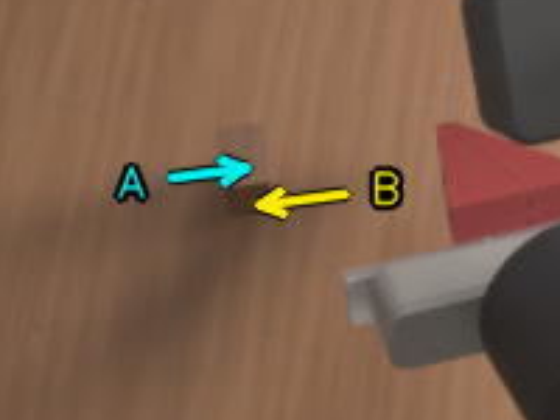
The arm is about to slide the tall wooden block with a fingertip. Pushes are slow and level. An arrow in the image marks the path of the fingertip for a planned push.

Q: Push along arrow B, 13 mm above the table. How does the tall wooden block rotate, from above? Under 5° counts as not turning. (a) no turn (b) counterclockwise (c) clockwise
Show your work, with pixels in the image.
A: The push goes from (345, 194) to (260, 205).
In the image, it goes mostly left.
The center of mass is at (244, 173). Projected to the push's height, it's at (245, 182).
The push's line passes below the center of mass.
Pushing left, below the center of mass, turns it clockwise.
Answer: c
